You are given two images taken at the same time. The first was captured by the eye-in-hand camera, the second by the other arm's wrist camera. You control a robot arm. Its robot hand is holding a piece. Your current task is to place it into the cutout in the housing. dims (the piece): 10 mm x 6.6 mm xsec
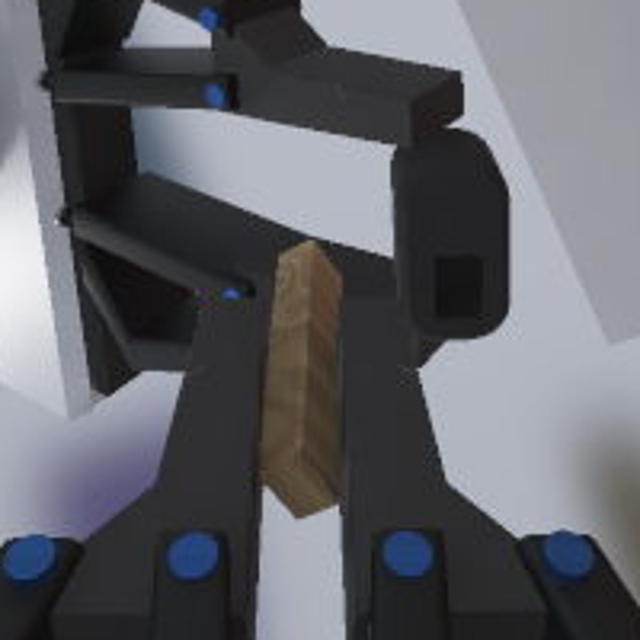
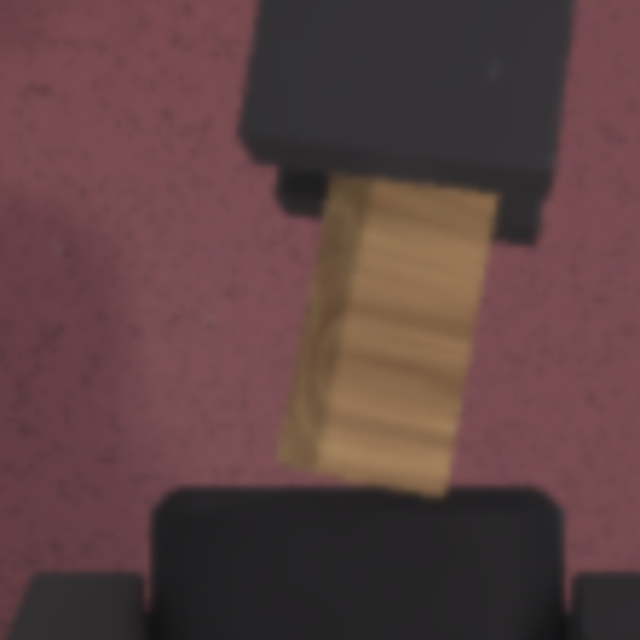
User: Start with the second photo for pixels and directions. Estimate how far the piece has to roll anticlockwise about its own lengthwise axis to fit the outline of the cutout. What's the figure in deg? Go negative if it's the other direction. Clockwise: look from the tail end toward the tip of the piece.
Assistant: -28

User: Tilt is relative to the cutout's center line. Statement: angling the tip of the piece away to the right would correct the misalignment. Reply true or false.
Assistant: true

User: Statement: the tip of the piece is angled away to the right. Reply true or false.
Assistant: false

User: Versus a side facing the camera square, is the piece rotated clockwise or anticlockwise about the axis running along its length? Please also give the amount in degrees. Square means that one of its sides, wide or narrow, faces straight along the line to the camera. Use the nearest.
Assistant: Anticlockwise, 28°

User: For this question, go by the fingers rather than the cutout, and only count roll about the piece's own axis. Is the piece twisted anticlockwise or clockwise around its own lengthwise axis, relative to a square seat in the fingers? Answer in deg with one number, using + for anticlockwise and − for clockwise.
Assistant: 32

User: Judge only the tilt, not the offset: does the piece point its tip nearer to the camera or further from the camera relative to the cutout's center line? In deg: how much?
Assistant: Further, 1°

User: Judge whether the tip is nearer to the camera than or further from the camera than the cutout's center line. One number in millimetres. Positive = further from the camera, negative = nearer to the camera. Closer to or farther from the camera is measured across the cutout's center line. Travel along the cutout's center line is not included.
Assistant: -24
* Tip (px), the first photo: (311, 267)
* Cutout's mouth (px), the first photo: (459, 288)
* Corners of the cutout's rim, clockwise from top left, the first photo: (434, 257), (483, 255), (484, 317), (436, 319)
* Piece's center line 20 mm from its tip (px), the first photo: (306, 360)
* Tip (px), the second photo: (359, 479)
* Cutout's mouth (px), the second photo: (427, 487)
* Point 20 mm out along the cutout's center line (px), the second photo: (425, 247)
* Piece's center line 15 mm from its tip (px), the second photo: (400, 260)
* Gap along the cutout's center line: 1 mm
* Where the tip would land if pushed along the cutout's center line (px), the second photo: (359, 497)
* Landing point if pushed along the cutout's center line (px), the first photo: (311, 263)

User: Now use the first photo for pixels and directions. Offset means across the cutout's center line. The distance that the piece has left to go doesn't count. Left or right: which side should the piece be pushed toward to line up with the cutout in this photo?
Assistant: right

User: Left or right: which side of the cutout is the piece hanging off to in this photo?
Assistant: left
